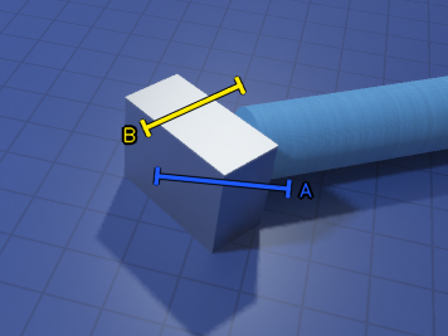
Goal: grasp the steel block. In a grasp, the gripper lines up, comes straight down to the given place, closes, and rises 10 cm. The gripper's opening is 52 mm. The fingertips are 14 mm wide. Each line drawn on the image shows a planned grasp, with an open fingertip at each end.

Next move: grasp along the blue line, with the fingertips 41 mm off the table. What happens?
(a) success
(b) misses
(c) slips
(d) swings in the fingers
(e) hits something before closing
c
